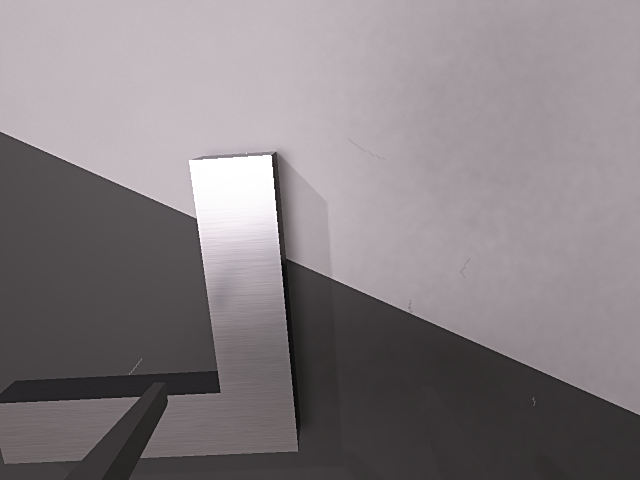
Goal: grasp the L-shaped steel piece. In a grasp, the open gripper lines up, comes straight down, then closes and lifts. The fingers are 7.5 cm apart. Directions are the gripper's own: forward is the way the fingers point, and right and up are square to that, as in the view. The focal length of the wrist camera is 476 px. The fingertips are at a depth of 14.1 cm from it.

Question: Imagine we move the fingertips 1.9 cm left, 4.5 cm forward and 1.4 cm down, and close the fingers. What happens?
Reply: It's held firmly, and lifts cleanly.
